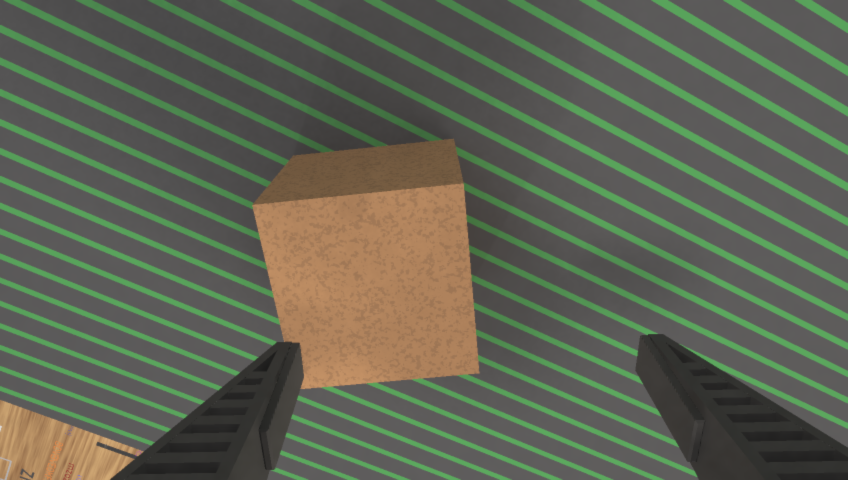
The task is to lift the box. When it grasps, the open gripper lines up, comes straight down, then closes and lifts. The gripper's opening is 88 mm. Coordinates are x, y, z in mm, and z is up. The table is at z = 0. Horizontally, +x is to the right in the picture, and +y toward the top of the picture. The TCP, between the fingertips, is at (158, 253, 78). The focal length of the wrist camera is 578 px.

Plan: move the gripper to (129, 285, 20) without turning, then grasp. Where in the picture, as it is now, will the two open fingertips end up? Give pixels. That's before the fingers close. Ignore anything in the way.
(239, 178) and (502, 172)

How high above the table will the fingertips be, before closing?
20 mm

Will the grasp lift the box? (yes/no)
yes

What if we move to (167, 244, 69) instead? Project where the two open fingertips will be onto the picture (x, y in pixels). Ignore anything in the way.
(340, 370) and (650, 363)

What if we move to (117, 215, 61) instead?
(191, 431) and (471, 425)
